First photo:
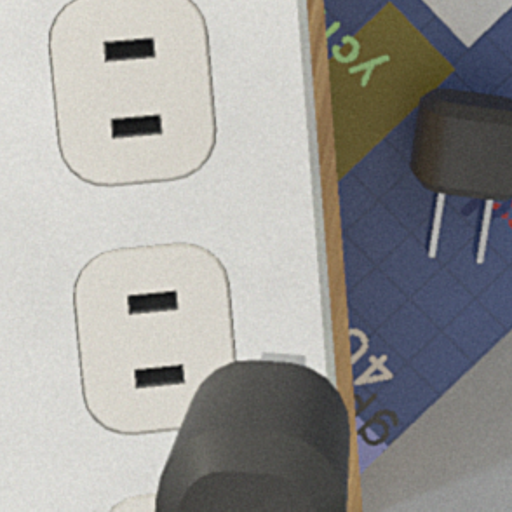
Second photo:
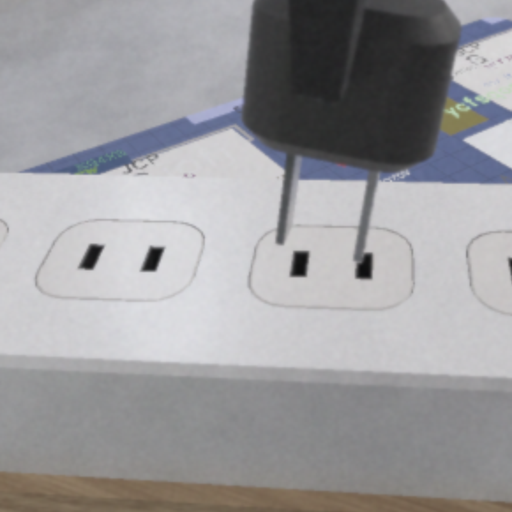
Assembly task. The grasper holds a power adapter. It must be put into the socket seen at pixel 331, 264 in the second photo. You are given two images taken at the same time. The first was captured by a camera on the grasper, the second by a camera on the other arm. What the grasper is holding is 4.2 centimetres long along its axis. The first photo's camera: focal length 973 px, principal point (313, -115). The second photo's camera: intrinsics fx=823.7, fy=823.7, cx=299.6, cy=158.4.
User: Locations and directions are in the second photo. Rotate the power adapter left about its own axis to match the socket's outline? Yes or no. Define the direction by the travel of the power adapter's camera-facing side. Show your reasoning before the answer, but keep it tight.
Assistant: Across its leading end, its midline runs from (279, 235) to (364, 254)
Matched to the socket, that would run from (278, 238) to (364, 251)
So it's rolled about 7° left
Answer: No

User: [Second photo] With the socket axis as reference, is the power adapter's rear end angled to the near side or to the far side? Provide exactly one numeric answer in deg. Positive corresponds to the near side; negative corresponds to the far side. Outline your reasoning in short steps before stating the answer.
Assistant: Leading end at (321, 244)
20 mm back along its center line: (338, 134)
If it were straight, that would be at (318, 139)
The difference has a component of 6.2 px to the far side
At about 3.36 px/mm, that's 6.2 / 3.36 = 1.8 mm
Its rear end leans asin(1.8 / 20) = 5° that way, so its leading end points to the near side
Answer: -5

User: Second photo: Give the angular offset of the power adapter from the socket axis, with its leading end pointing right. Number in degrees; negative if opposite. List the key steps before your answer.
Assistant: Leading end at (321, 244)
20 mm back along its center line: (338, 134)
If it were straight, that would be at (318, 139)
The difference has a component of 20.3 px right
At about 6.63 px/mm, that's 20.3 / 6.63 = 3.1 mm
Its rear end leans asin(3.1 / 20) = 9° that way, so its leading end points left
Answer: -9

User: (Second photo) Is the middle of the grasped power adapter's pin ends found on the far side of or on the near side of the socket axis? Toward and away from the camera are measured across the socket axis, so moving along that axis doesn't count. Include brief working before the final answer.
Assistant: The second photo: leading end at (321, 244), socket at (331, 264)
The first photo: leading end at (282, 402), socket at (156, 339)
Let g be the gap along the axis, d the offset away from the second photo's camera, and s the offset to the right in the second photo
s ≈ -1.8 mm
In the second photo it looks 3.2 mm out along the axis: 0.77 g + 0.63 d = 3.2
In the first photo it looks 19.7 mm across the axis (right is positive): -0.94 d - 0.35 s = 19.7
Solving: g = 20.8 mm, d = -20.3 mm
Answer: Near side
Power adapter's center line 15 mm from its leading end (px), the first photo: (271, 456)
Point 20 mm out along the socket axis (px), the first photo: (141, 413)
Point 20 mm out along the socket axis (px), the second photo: (330, 179)
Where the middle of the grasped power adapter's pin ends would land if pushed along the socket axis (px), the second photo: (323, 338)
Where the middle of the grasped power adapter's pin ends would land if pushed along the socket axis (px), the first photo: (279, 328)

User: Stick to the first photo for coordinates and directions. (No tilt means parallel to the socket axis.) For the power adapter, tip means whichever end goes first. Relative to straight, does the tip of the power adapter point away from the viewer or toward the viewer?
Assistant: away

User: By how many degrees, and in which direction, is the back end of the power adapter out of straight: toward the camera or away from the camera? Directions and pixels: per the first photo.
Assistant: 7°, toward the camera

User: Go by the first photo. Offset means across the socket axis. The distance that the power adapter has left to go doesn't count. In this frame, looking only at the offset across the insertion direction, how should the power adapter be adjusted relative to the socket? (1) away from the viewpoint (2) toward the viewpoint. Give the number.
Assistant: 1
